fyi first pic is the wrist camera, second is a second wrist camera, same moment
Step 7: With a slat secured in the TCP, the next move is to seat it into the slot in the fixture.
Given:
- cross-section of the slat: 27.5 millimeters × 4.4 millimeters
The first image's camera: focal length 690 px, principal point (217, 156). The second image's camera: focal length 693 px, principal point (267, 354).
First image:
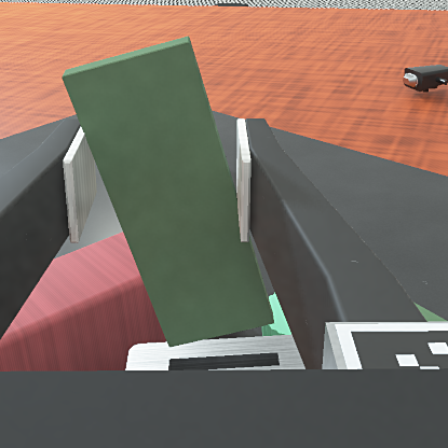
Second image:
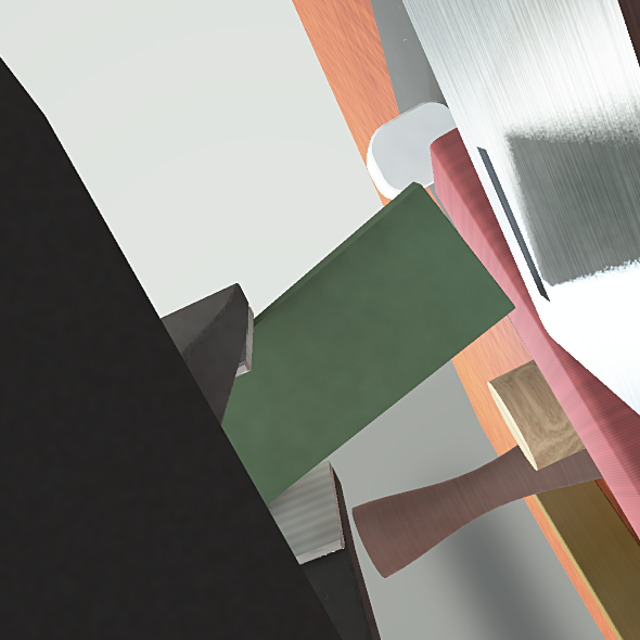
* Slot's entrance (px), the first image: (223, 362)
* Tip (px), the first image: (221, 330)
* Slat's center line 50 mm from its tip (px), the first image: (162, 161)
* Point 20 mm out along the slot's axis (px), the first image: (218, 296)
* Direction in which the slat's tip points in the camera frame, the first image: [0.27, 0.86, 0.43]
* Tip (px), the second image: (466, 245)
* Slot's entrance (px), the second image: (514, 226)
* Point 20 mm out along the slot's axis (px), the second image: (402, 285)
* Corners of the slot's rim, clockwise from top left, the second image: (476, 146), (485, 149), (551, 303), (539, 294)
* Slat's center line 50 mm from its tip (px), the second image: (243, 428)
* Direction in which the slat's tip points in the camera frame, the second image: [0.75, -0.63, -0.18]
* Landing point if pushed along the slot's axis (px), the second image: (508, 223)
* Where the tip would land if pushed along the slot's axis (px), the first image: (223, 354)
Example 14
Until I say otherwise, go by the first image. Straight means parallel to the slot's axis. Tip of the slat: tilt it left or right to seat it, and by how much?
Left by 12°
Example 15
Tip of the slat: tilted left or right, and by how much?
Right by 12°
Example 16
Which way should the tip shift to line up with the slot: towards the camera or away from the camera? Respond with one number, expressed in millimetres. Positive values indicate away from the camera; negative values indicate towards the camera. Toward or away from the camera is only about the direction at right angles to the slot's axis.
-3.1
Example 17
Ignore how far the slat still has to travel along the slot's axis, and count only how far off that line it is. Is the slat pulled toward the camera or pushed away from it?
pushed
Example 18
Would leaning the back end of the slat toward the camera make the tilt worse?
Yes
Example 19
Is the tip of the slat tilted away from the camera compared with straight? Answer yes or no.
yes
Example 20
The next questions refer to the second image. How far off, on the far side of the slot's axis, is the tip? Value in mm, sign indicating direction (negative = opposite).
2.9
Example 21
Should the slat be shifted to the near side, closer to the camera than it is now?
Yes
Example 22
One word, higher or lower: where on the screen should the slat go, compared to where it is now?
lower
